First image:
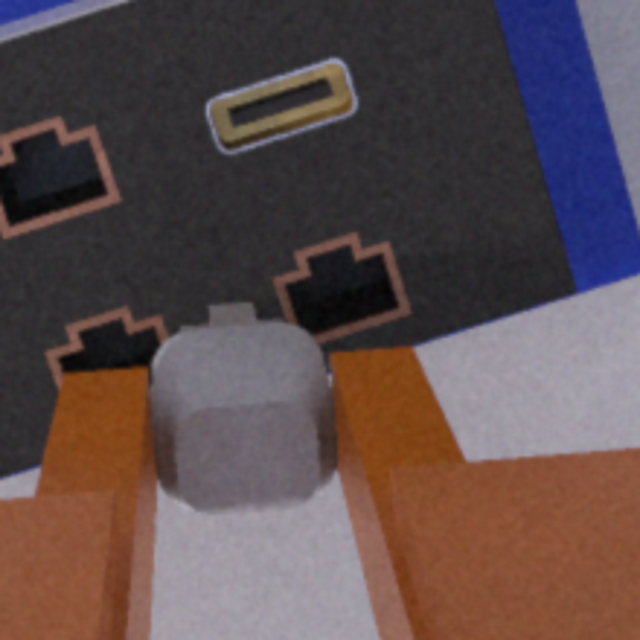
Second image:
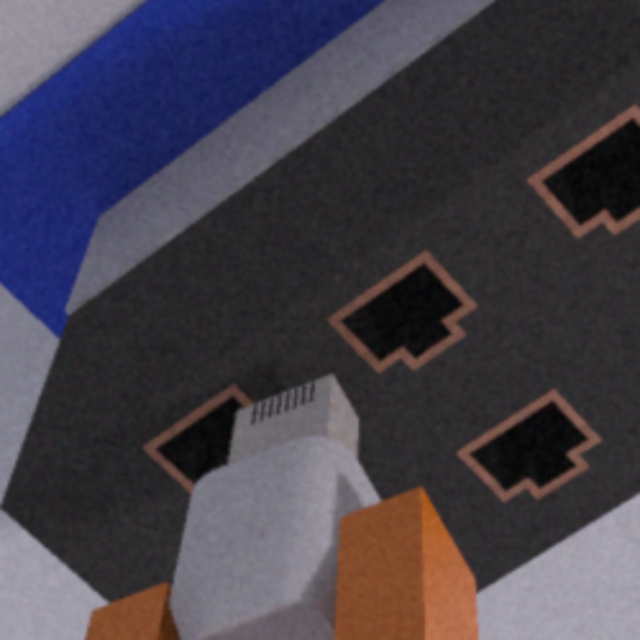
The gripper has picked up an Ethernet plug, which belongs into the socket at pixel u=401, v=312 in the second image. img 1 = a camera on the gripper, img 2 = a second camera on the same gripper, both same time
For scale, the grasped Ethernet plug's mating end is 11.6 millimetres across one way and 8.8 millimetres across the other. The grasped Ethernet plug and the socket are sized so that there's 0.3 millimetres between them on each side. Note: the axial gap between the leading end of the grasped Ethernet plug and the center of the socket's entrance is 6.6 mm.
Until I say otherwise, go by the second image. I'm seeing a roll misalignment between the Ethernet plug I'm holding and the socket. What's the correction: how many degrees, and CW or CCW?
13.8° CCW
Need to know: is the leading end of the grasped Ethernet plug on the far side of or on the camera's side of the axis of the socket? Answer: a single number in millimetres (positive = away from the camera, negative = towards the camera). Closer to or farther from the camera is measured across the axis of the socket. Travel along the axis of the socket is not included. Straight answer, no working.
9
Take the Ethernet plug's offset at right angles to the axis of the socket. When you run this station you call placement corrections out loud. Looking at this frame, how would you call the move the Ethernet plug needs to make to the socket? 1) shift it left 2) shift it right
2
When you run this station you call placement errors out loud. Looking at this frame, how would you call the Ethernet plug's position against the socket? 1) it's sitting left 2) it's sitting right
1
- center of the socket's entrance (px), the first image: (115, 369)
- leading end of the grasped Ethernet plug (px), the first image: (234, 349)
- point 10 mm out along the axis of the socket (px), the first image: (112, 394)
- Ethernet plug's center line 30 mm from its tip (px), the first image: (245, 438)
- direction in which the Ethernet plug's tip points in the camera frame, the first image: [-0.06, -0.23, 0.97]
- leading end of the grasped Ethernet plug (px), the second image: (298, 413)
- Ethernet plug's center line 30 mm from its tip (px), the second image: (275, 612)
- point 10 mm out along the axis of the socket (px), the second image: (402, 364)
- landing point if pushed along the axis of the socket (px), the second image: (302, 378)
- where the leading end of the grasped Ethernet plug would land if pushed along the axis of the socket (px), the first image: (232, 334)
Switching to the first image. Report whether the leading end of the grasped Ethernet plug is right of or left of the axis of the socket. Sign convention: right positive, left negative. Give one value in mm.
14
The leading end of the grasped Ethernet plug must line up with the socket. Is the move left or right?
left
